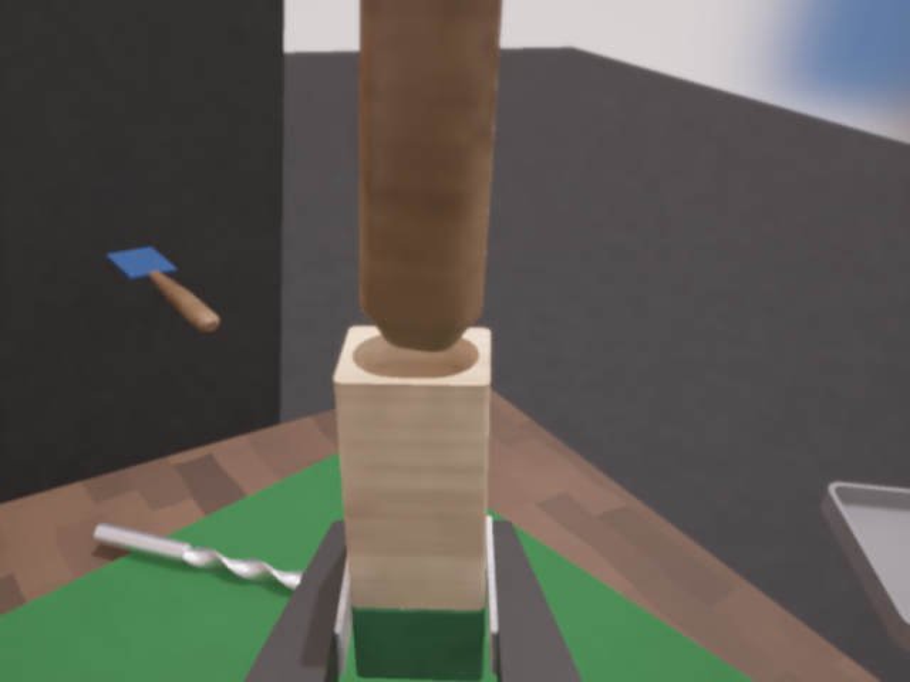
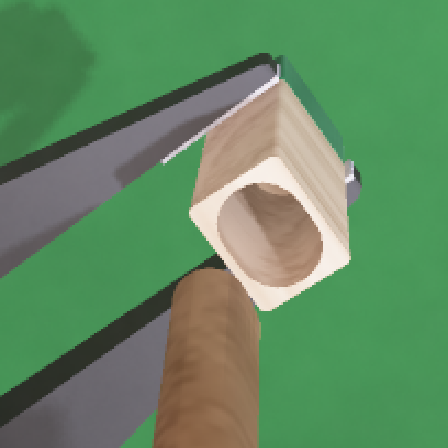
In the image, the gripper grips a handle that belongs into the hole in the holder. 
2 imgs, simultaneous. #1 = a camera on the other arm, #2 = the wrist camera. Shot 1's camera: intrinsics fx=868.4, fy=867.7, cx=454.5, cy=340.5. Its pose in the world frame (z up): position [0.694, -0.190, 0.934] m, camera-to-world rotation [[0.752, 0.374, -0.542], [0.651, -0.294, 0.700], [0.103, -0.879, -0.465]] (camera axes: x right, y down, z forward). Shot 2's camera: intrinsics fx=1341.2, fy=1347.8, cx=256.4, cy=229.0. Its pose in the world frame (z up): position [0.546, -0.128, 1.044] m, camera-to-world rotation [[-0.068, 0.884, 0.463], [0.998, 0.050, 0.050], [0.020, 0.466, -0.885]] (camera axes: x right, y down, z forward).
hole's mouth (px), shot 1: [415, 354]
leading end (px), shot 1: [420, 338]
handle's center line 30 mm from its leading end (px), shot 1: [428, 64]
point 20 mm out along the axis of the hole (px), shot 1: [412, 202]
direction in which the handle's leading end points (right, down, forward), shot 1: [-0.05, 0.89, 0.46]
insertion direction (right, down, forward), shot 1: [0.00, 0.89, 0.46]
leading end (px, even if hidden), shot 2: [217, 299]
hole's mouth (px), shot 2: [270, 235]
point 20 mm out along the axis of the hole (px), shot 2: [265, 299]
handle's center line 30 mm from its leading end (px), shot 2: [208, 424]
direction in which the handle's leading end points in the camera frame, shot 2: [0.01, -0.42, 0.91]
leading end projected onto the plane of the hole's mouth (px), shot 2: [220, 277]
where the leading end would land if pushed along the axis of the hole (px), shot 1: [421, 391]
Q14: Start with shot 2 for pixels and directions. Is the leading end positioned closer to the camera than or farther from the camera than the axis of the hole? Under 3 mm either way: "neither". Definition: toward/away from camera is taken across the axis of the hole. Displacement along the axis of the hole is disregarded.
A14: farther
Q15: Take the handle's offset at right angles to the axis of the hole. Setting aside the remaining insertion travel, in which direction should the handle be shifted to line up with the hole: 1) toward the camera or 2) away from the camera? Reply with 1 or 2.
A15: 1
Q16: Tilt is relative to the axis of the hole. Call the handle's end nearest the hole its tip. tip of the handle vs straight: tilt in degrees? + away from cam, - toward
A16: -2.0°
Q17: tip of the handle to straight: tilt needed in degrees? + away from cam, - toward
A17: +2.0°
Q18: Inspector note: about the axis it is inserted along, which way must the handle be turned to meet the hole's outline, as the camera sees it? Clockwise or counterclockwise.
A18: counterclockwise
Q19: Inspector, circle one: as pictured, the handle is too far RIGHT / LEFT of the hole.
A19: Left
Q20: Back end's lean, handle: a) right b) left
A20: a
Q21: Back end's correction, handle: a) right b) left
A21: b
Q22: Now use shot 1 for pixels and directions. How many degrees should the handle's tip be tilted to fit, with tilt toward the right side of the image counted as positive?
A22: 2.7°
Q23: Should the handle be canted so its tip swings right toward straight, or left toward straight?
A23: Right
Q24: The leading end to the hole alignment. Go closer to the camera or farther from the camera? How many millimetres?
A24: farther, 9.3 mm
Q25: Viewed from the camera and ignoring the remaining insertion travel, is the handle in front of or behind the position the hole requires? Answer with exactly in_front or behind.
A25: in_front
